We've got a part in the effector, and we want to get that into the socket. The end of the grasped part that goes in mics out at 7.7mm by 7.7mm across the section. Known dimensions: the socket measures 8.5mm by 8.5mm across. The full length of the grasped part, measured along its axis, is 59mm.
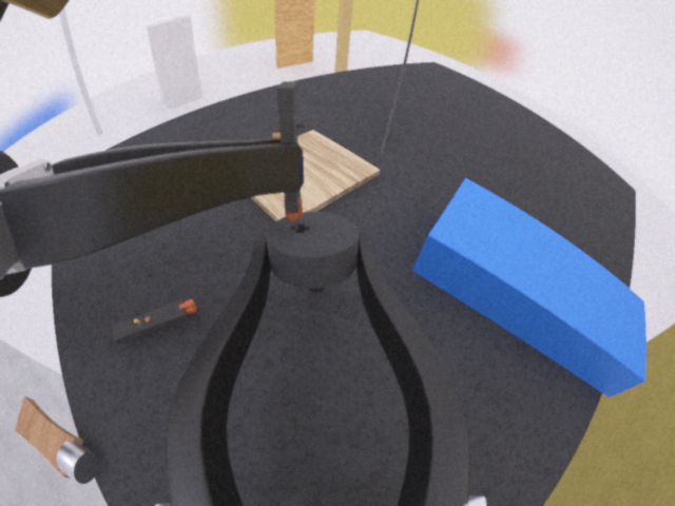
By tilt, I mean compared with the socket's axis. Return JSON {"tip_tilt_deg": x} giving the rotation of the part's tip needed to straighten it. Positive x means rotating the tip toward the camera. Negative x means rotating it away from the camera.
{"tip_tilt_deg": 12}
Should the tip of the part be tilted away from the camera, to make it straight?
No
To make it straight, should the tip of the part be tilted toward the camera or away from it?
The tip should be tilted 12° toward the camera.
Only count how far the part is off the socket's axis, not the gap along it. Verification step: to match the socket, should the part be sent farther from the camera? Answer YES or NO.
NO
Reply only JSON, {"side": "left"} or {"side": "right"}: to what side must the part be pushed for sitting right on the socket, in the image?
{"side": "right"}
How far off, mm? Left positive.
3 mm
